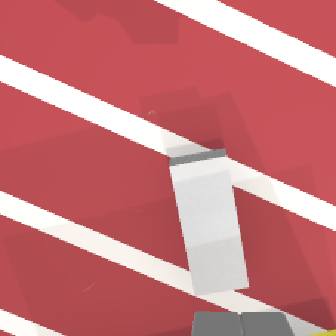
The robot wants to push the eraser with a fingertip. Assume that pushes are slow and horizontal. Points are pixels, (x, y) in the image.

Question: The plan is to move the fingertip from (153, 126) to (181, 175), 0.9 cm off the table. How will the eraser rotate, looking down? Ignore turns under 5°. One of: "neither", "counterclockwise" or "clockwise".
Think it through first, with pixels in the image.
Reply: In the image, it goes mostly down.
The center of mass is at (209, 223).
The push's line passes through the center of mass.
Pushing down, through the center of mass, slides it with almost no turn.
Answer: neither
